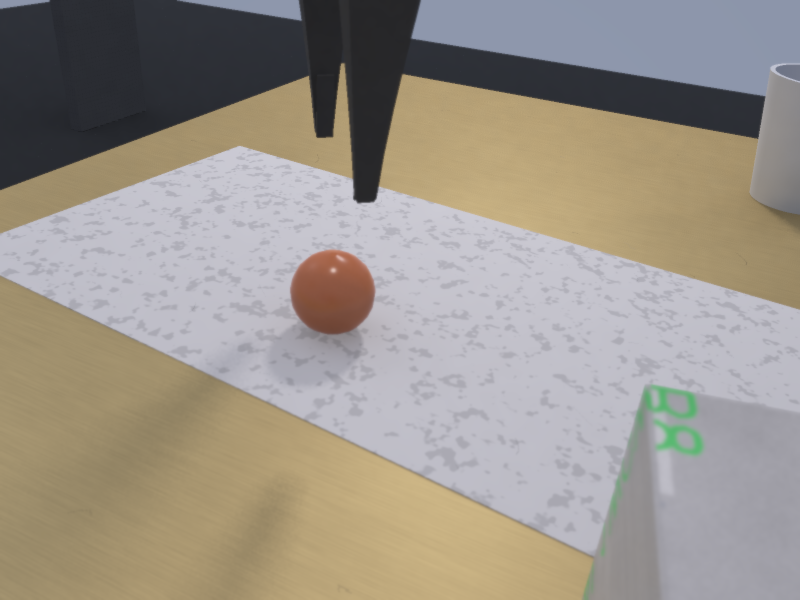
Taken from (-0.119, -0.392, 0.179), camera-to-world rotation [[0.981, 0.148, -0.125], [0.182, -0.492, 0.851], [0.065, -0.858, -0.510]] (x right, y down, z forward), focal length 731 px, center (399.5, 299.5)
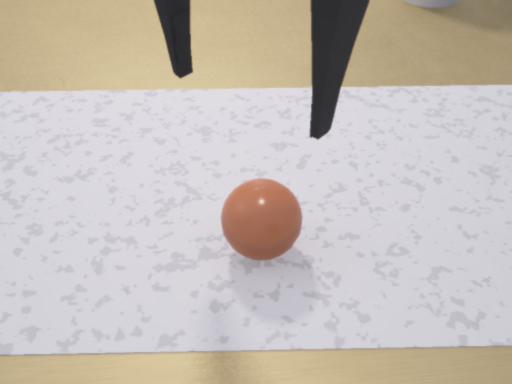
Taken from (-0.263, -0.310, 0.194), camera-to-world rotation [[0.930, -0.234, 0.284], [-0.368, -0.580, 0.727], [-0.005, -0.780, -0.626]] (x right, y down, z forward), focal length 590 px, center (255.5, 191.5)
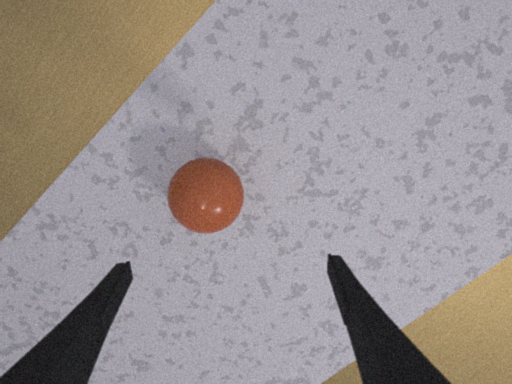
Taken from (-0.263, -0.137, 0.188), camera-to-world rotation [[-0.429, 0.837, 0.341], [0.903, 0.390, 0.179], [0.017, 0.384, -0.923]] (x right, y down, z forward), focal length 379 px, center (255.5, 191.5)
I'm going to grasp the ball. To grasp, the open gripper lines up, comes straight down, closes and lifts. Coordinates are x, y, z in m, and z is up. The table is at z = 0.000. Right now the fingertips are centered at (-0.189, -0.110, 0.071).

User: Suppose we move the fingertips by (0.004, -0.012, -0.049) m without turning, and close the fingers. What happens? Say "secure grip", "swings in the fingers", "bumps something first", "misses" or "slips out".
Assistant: secure grip

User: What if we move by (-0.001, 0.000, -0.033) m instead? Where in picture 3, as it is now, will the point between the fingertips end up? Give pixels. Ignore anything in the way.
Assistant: (234, 221)

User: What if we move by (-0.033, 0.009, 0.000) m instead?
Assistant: (294, 200)
